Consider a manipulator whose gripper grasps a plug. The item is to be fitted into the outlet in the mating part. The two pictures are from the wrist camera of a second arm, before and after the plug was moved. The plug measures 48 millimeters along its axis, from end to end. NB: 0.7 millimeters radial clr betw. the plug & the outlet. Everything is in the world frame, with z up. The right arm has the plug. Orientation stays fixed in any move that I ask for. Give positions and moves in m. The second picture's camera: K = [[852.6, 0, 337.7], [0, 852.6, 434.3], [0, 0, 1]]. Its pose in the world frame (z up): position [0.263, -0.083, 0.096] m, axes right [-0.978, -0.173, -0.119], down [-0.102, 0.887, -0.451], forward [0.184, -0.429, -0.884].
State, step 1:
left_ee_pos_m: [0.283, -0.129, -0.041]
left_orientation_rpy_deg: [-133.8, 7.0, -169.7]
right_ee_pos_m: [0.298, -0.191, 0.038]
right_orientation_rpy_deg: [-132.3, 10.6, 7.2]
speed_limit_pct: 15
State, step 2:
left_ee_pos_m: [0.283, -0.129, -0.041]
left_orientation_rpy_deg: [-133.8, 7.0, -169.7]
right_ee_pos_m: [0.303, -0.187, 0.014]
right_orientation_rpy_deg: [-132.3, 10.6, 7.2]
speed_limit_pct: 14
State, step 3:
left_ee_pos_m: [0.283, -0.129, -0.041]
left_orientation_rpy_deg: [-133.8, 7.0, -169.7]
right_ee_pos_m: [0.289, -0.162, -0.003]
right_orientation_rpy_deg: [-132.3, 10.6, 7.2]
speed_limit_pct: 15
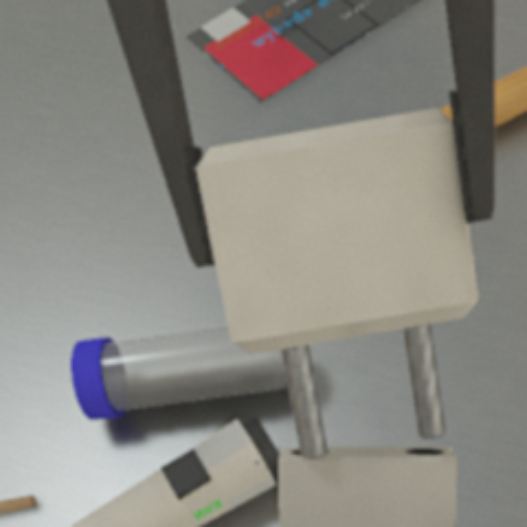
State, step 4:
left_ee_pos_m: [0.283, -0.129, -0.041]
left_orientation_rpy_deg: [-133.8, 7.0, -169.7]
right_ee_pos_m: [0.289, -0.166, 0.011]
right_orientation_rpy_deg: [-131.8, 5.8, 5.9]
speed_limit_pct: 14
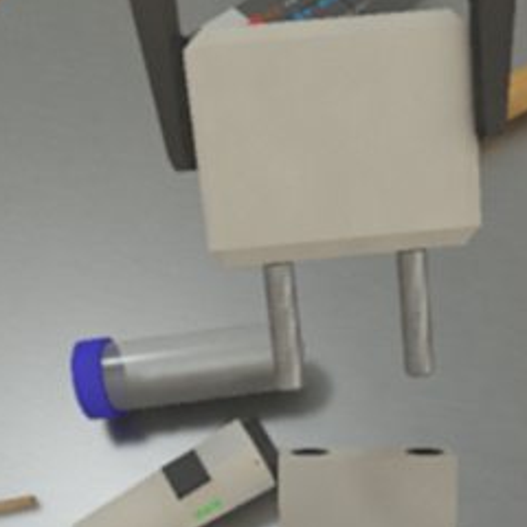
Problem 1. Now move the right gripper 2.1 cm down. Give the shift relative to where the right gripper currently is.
[0.000, 0.000, -0.021]
